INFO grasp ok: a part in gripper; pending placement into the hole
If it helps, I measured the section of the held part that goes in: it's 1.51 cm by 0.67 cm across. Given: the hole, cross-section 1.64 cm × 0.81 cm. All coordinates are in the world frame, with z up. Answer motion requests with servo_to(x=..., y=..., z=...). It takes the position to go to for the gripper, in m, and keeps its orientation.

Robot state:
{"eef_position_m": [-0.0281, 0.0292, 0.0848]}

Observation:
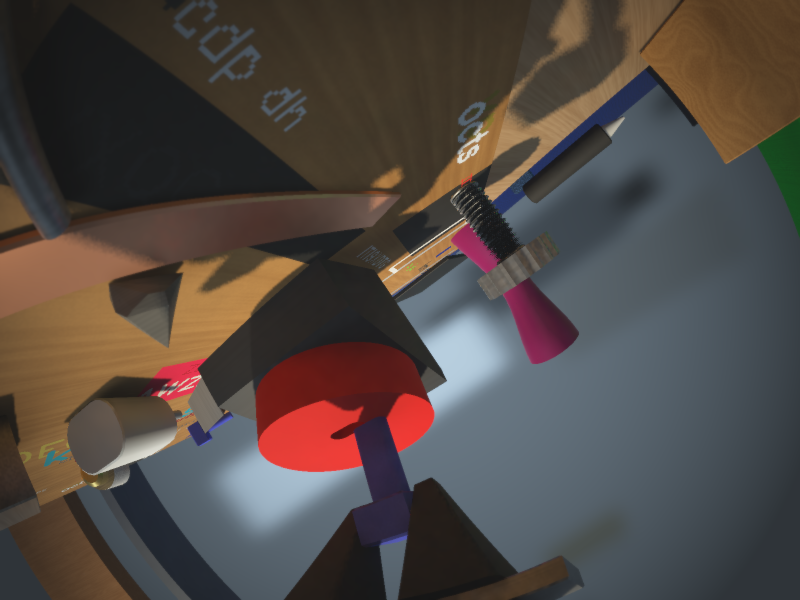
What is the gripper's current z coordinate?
0.0848 m
